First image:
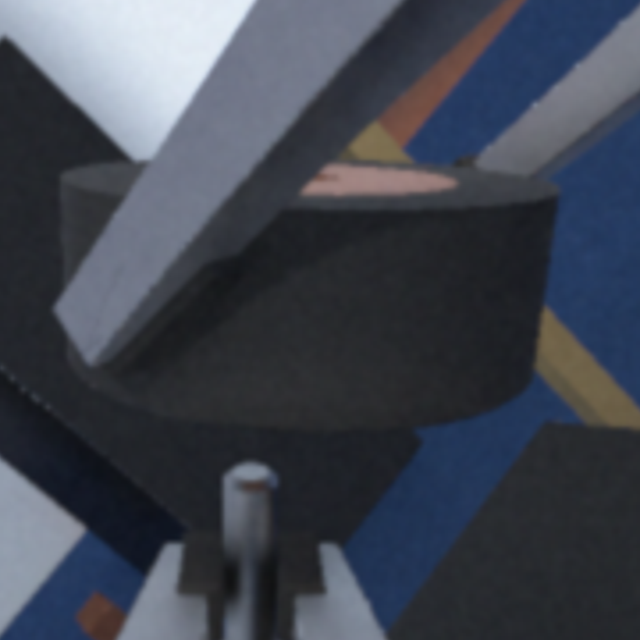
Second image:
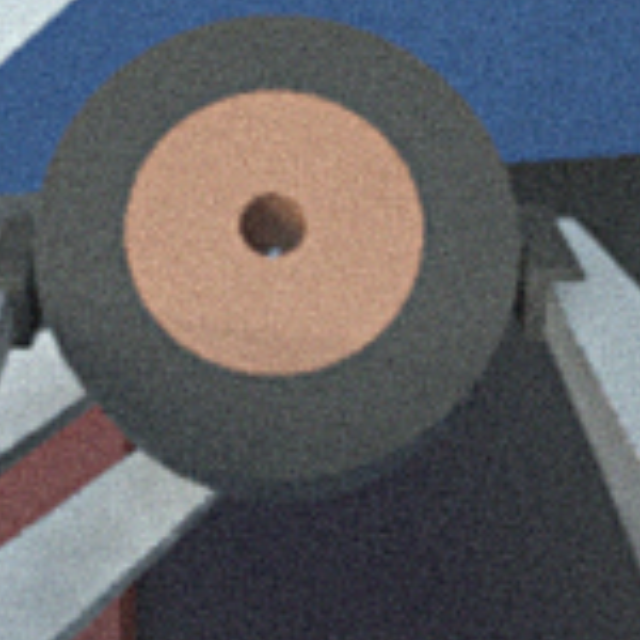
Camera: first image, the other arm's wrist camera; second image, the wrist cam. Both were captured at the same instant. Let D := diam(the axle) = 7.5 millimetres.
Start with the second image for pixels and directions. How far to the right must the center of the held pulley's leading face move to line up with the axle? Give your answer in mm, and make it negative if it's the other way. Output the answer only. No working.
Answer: 2.6
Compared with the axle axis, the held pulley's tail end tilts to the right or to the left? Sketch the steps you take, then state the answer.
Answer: Leading end at (275, 278)
20 mm back along its center line: (272, 228)
If it were straight, that would be at (264, 227)
The difference has a component of 8.0 px to the right
At about 8.64 px/mm, that's 8.0 / 8.64 = 0.9 mm
Its tail end leans asin(0.9 / 20) = 3° that way, so its leading end points to the left
Final answer: Right
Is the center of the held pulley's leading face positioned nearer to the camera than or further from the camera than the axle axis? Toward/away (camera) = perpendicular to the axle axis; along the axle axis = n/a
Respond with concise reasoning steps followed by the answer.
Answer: The second image: leading end at (275, 278), axle at (291, 262)
The first image: leading end at (296, 355), axle at (250, 471)
Let g be the gap along the axis, d the offset away from the second image's camera, and s the offset to the right in the second image
s ≈ -2.6 mm
In the second image it looks -1.7 mm out along the axis: 0.3 g + 0.95 d + 0.02 s = -1.7
In the first image it looks 14.3 mm out along the axis: 0.9 g + 0.19 d + 0.38 s = 14.3
Solving: g = 18.6 mm, d = -7.6 mm
Final answer: Nearer
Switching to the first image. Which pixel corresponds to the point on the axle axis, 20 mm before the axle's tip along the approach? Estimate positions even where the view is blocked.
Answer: (250, 330)
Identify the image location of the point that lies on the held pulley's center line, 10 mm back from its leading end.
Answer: (300, 274)
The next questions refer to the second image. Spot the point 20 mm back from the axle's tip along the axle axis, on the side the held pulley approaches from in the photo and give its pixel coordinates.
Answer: (283, 217)
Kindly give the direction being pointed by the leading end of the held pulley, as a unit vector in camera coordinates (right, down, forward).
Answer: [0.07, 0.44, 0.89]
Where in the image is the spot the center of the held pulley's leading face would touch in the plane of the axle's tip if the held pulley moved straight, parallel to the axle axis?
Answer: (284, 314)
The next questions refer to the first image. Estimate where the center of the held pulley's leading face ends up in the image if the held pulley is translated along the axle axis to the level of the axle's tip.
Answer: (294, 490)
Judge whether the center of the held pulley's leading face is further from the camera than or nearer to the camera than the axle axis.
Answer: Nearer
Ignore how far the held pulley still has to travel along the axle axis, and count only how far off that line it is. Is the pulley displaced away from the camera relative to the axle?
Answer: No
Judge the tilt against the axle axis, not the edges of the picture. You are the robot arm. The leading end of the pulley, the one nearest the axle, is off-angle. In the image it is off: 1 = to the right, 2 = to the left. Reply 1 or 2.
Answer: 2
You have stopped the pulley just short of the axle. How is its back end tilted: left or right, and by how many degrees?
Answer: Right, 2°
